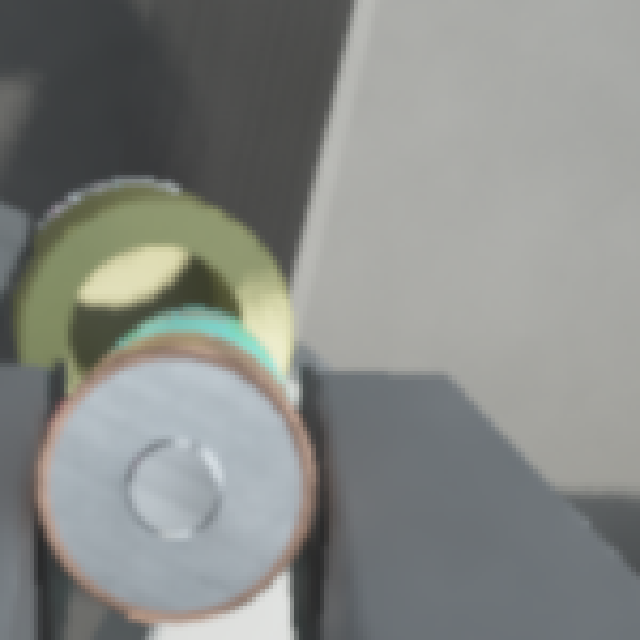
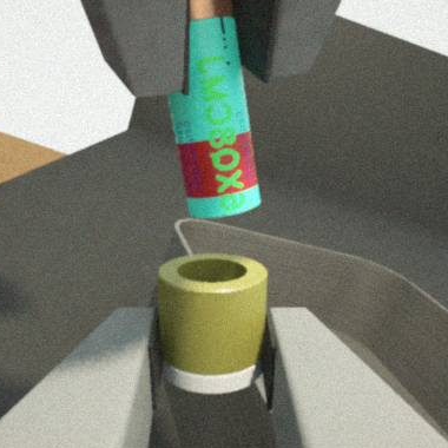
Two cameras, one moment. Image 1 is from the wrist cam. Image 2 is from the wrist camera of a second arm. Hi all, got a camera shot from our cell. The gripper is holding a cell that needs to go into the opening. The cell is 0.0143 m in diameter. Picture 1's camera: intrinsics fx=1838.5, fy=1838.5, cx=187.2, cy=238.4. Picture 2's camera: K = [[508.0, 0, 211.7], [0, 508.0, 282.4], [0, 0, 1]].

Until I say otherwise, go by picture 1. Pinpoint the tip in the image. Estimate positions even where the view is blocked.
(193, 400)

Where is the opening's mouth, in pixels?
(157, 335)

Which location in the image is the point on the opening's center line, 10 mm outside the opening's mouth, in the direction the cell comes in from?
(170, 353)

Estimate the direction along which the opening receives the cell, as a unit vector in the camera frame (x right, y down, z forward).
[-0.12, -0.09, 0.99]

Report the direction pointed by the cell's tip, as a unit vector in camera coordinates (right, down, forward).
[0.02, 0.00, 1.00]

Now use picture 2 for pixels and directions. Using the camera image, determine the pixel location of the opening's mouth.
(212, 270)

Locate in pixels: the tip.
(225, 209)

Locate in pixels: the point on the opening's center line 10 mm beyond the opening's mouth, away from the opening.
(212, 224)

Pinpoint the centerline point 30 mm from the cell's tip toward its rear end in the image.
(198, 48)

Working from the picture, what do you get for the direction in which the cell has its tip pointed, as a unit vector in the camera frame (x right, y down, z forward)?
[0.17, 0.93, 0.34]

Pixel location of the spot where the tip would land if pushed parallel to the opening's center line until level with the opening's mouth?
(224, 273)

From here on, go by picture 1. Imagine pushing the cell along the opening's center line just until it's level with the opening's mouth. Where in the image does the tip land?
(172, 371)

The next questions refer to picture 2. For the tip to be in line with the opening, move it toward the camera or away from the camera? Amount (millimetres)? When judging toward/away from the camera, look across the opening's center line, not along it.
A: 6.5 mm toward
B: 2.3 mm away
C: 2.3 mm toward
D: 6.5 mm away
B

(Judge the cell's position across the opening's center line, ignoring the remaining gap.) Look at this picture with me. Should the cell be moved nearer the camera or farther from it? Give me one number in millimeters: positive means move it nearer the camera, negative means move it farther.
-2.3 mm

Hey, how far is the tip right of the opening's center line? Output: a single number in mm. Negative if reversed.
2.6

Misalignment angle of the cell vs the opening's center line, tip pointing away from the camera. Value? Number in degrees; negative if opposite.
-1

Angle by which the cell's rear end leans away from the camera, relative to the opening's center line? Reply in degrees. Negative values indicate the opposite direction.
1

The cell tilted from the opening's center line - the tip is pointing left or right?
Right

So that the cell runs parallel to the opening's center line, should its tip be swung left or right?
Left
